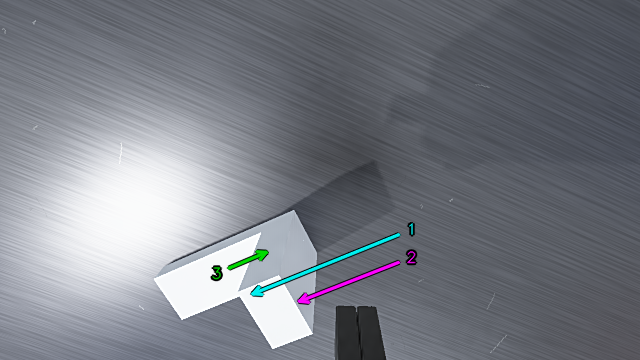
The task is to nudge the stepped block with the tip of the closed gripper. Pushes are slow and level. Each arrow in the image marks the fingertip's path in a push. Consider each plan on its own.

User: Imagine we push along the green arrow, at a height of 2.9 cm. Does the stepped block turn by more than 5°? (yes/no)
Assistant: yes

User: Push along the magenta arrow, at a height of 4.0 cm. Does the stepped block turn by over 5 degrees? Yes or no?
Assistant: Yes
